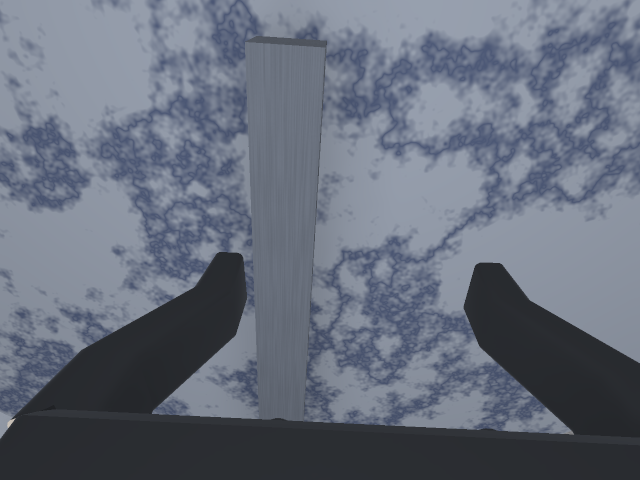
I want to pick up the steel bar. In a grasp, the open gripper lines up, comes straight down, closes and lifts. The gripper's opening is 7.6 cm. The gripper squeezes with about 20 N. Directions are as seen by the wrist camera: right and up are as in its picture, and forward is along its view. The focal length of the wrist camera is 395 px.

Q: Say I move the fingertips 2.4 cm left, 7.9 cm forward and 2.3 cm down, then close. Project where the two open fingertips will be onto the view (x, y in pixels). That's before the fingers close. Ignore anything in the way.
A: (228, 306) and (368, 312)

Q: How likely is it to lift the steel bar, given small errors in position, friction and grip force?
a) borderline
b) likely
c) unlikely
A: a

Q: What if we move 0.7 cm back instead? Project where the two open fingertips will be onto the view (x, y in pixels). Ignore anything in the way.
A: (241, 280) and (476, 290)

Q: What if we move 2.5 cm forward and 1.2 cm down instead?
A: (257, 301) and (444, 309)

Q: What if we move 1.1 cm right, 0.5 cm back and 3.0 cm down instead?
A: (276, 369) and (508, 380)

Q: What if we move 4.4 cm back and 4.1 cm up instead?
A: (208, 120) and (538, 130)

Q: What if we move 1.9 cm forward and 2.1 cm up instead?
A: (254, 219) and (450, 227)

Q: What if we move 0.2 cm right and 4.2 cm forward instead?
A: (267, 269) and (437, 276)

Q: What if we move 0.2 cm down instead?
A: (245, 284) and (468, 293)
